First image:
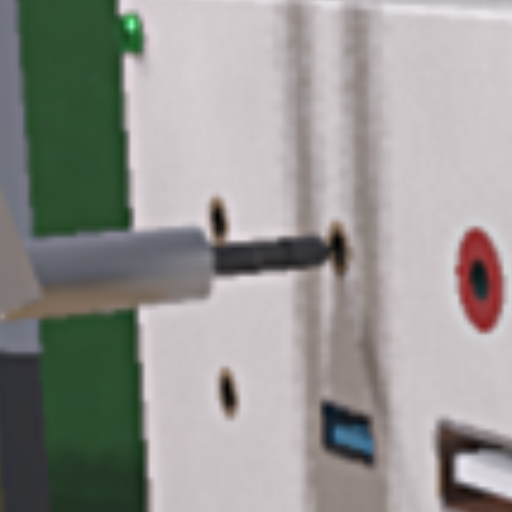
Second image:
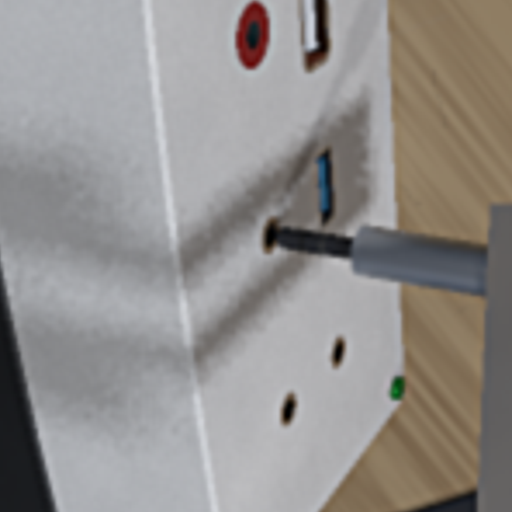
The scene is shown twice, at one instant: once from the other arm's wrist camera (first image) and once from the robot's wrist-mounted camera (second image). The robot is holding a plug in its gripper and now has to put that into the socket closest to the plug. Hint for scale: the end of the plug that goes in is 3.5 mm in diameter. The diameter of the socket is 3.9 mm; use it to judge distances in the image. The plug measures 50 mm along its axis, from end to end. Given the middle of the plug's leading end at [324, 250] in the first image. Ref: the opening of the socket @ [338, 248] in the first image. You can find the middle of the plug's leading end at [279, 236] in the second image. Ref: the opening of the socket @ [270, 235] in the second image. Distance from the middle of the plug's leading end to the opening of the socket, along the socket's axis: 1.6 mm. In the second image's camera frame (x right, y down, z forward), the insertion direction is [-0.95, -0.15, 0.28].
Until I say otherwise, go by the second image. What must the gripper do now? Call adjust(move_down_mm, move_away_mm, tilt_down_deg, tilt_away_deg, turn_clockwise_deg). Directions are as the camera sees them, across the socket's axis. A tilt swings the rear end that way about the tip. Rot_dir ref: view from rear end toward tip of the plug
adjust(0.0, -0.1, 0, 0, 0)
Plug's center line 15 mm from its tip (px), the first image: [190, 263]
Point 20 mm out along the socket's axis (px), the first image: [159, 265]
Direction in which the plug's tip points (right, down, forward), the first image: [0.87, -0.14, 0.48]
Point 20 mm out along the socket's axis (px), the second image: [387, 254]
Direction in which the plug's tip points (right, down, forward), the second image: [-0.95, -0.15, 0.28]
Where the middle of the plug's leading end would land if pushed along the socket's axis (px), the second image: [270, 235]
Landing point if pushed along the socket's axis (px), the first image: [338, 249]
